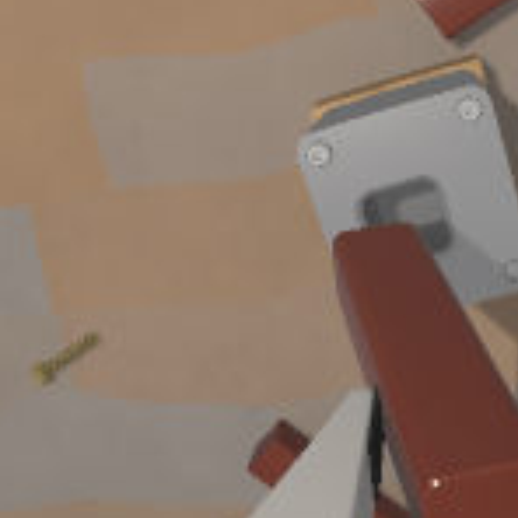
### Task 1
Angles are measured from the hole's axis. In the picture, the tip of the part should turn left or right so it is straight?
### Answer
right
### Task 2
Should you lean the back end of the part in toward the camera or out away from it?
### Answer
toward
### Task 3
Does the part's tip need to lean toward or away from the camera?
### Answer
It needs to lean away from the camera.
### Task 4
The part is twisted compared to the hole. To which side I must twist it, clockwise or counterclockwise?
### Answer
Counterclockwise
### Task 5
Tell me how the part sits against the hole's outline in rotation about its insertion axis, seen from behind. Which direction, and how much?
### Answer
Clockwise, 13 degrees
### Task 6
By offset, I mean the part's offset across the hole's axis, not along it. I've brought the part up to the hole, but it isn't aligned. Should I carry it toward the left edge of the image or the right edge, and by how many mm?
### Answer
The right edge, 5.3 mm
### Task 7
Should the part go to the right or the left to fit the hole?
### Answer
It should go to the right.
